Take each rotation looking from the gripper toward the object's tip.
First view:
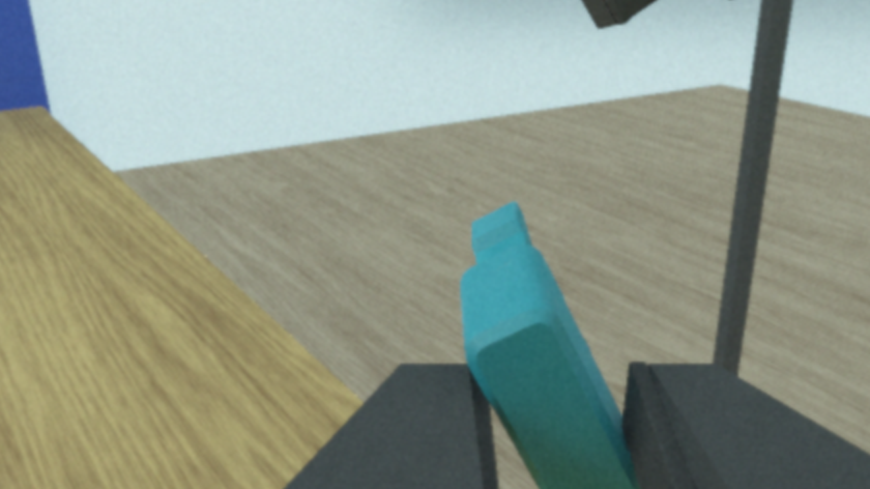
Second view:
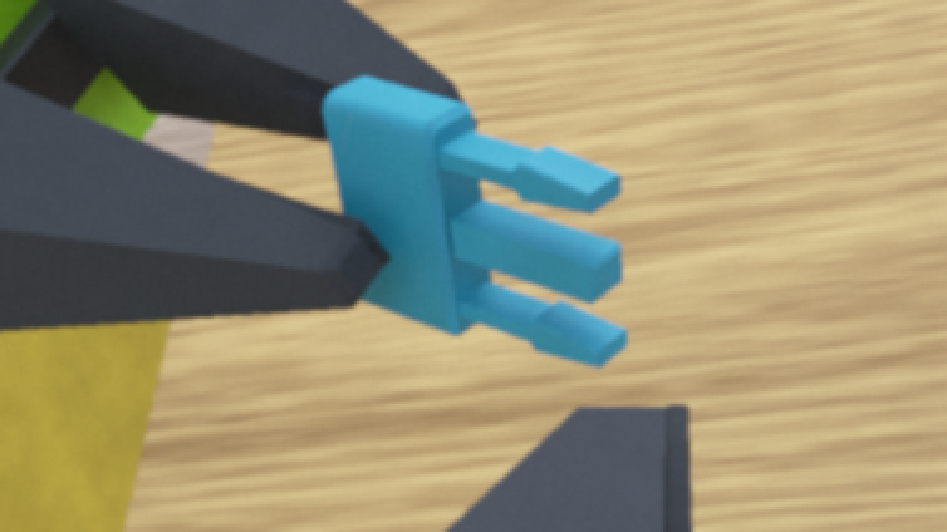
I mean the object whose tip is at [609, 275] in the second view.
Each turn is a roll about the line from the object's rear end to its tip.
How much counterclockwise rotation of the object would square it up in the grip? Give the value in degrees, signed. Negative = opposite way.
-27.9
